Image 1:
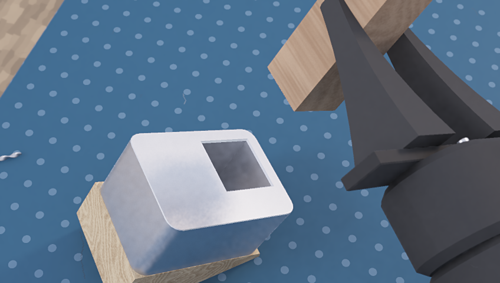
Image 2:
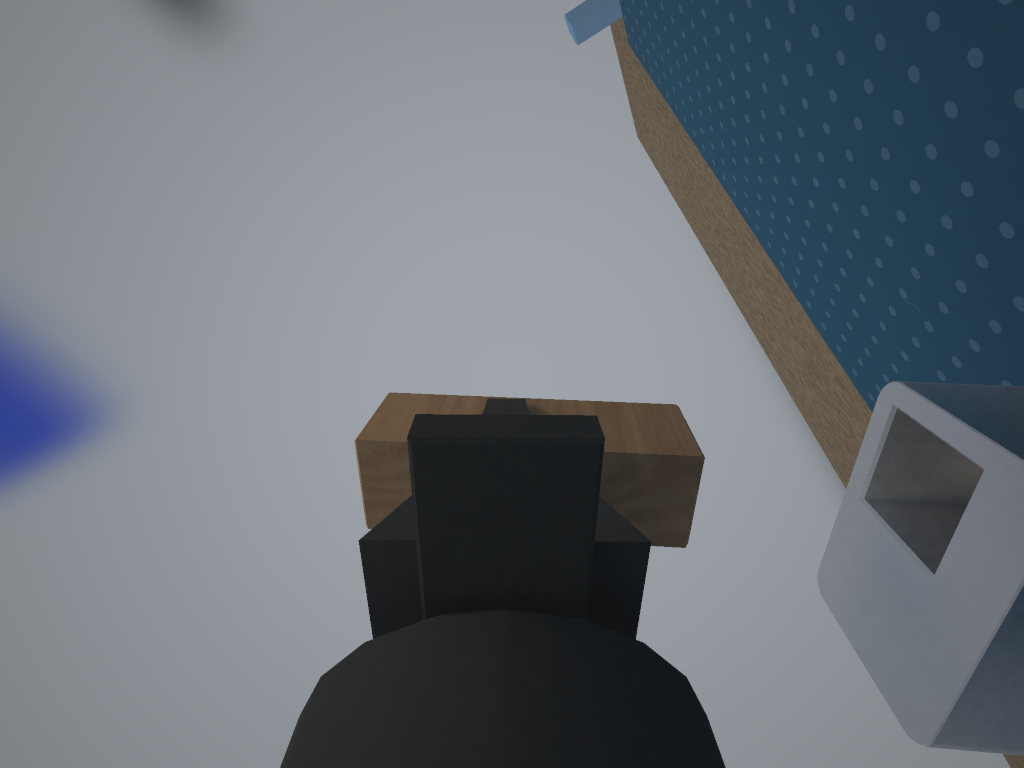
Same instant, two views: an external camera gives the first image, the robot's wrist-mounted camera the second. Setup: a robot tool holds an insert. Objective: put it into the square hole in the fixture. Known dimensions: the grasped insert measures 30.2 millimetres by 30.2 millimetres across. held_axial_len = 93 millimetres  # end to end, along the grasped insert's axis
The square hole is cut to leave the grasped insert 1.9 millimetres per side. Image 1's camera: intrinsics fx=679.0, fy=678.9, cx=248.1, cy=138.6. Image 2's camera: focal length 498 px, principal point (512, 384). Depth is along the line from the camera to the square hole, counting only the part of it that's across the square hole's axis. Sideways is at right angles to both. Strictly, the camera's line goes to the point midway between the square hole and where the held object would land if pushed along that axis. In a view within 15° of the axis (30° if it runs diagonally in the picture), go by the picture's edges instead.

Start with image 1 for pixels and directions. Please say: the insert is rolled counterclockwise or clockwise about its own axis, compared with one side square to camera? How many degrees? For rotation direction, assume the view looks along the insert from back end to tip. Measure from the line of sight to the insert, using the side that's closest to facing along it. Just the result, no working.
clockwise, 33.3°

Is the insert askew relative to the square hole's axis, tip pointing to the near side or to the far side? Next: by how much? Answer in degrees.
far side, 0.2°

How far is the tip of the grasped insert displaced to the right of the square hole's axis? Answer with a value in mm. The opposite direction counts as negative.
1
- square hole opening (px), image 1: (237, 163)
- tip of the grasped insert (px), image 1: (300, 90)
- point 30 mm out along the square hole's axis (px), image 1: (263, 131)
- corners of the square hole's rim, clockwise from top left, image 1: (202, 142), (247, 139), (272, 185), (227, 190)
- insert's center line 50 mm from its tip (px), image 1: (356, 20)
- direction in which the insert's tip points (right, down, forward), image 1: [-0.49, 0.62, 0.61]
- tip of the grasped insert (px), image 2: (683, 472)
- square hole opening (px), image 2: (911, 486)
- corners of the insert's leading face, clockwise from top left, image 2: (679, 408), (705, 457), (687, 543), (666, 484)
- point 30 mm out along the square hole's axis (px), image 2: (804, 480)
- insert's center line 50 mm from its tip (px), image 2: (515, 464)
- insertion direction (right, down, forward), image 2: [1.00, 0.04, -0.07]
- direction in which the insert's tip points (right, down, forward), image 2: [1.00, 0.04, -0.06]
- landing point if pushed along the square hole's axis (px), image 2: (914, 485)
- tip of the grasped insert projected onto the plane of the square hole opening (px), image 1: (239, 164)
